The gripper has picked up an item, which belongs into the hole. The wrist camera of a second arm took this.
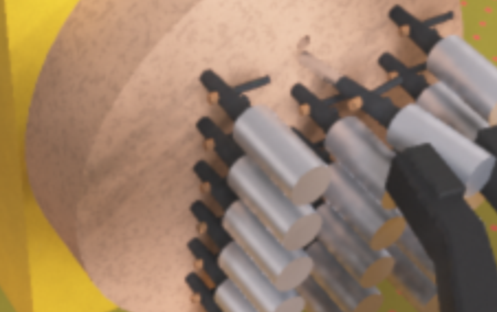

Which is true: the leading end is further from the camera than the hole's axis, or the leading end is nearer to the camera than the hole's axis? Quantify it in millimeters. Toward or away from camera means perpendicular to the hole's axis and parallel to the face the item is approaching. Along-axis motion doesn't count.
further, 1 mm

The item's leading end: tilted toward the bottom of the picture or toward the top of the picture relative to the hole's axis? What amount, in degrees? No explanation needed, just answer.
down, 8°

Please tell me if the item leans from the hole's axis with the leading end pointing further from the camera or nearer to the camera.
nearer

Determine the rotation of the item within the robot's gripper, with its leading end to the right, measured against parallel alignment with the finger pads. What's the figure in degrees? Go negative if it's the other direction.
-18

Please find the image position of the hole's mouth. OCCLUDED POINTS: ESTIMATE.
[303, 42]

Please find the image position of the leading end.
[303, 57]

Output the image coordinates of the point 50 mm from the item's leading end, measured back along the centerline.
[462, 165]

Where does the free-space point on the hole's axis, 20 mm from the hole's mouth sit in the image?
[353, 89]

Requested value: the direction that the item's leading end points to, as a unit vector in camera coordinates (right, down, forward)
[-0.66, -0.61, 0.44]

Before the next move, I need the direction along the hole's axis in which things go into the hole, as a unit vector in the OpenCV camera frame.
[-0.52, -0.69, 0.50]

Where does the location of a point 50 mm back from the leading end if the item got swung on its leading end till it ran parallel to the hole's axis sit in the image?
[434, 181]

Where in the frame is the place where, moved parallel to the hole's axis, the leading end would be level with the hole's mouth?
[298, 52]

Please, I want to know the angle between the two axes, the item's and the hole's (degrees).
10°
